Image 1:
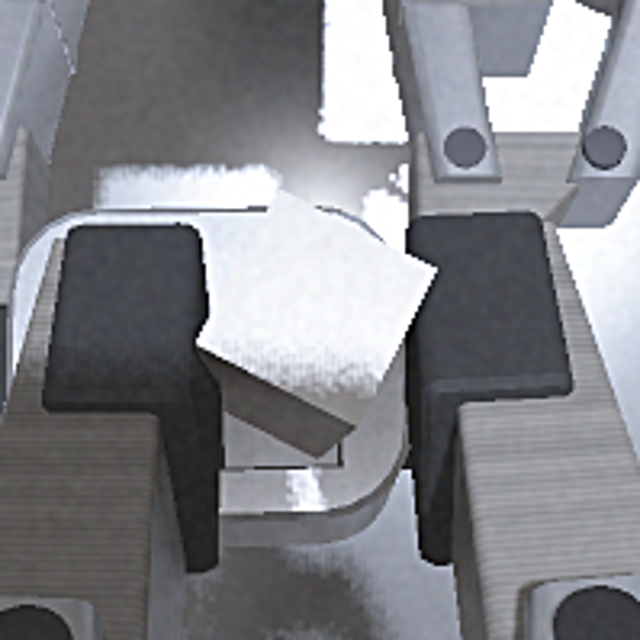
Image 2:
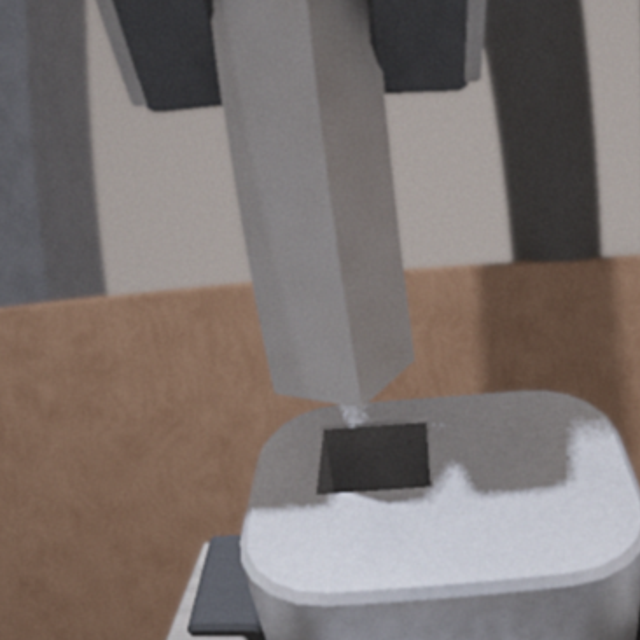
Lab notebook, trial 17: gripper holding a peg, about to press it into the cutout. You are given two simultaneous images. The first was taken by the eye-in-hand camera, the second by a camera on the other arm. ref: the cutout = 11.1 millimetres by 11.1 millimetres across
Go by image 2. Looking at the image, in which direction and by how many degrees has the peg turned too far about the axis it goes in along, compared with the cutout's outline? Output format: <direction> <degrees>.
clockwise 29
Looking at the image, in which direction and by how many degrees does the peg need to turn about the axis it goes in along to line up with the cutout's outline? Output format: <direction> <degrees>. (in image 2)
counterclockwise 29
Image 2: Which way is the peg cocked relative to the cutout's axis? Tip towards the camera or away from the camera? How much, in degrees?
Towards, 5°
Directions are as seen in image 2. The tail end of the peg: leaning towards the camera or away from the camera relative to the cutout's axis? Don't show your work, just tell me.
Away
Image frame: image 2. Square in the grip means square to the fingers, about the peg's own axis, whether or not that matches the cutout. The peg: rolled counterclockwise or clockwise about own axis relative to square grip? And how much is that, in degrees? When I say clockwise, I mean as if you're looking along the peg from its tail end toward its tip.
Clockwise, 29°
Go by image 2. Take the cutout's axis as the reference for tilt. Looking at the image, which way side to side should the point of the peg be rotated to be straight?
Left
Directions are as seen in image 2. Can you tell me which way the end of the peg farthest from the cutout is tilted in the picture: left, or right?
Left
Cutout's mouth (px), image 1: (276, 406)
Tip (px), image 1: (292, 383)
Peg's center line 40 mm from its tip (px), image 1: (311, 326)
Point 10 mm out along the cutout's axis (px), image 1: (273, 388)
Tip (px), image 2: (345, 376)
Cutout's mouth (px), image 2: (373, 454)
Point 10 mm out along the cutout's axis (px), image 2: (362, 369)
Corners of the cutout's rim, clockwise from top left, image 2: (323, 427), (426, 419), (430, 484), (315, 493)
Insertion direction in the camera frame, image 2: [0.01, 0.86, 0.51]
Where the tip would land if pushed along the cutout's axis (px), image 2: (357, 458)
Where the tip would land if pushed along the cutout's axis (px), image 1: (294, 401)
